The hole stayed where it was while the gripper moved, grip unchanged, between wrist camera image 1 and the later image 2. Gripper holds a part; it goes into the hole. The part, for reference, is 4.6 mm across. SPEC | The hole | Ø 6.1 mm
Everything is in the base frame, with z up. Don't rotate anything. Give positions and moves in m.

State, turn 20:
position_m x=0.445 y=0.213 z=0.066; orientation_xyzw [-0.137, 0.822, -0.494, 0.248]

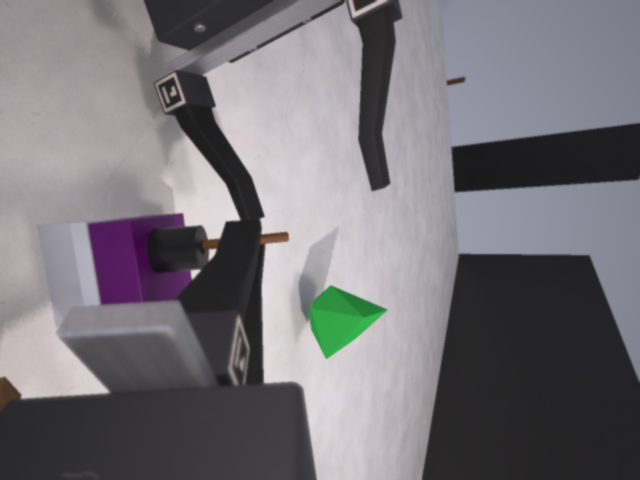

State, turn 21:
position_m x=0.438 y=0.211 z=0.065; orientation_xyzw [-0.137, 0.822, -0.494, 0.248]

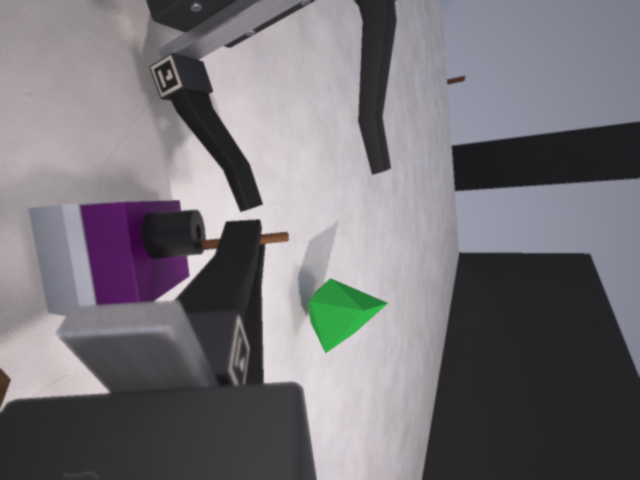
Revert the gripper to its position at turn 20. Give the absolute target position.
x=0.445 y=0.213 z=0.066

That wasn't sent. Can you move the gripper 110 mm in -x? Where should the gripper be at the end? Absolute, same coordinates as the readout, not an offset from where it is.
x=0.328 y=0.211 z=0.065
